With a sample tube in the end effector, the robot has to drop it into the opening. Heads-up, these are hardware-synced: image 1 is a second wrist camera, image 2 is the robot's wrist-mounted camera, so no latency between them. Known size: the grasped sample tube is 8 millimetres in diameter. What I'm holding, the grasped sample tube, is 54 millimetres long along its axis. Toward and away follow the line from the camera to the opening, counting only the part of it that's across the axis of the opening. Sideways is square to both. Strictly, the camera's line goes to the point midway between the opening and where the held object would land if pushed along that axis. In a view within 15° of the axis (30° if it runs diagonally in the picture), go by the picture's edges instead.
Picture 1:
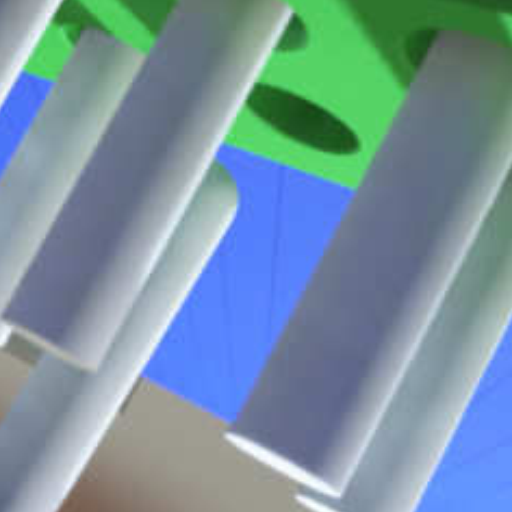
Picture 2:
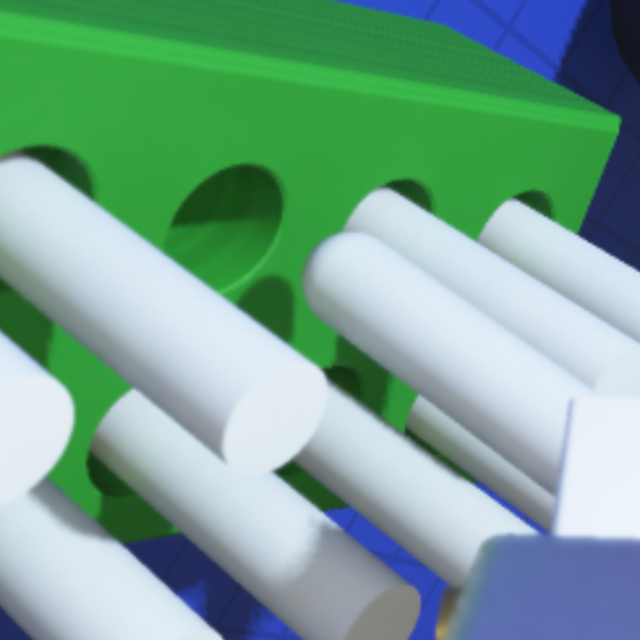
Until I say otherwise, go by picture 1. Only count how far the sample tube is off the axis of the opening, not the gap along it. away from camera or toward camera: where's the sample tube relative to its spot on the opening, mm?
away from camera, 2.7 mm

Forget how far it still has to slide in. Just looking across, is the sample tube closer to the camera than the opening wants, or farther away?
farther away

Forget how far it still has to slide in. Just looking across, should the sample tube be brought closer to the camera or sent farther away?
closer

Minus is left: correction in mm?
4.4 mm

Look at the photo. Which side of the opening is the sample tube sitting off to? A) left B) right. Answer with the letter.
A

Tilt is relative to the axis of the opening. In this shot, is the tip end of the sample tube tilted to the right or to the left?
It's tilted to the right.

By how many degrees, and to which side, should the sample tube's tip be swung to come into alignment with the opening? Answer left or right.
3 degrees, left

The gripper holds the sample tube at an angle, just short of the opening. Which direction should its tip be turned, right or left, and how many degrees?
Left, 3 degrees
